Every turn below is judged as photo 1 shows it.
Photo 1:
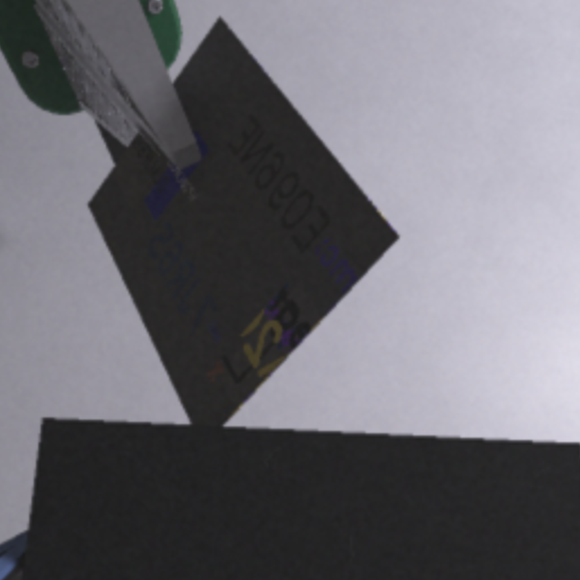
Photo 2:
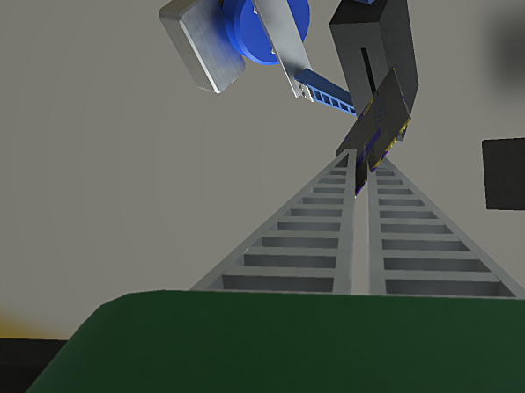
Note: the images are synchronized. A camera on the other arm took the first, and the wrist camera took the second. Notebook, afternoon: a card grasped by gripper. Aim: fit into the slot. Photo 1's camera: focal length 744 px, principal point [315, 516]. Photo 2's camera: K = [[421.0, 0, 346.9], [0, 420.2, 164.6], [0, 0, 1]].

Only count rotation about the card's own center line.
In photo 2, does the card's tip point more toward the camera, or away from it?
away
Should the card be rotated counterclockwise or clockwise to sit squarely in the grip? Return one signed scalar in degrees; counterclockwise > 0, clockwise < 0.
-32
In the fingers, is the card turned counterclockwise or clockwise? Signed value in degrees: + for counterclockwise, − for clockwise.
+32
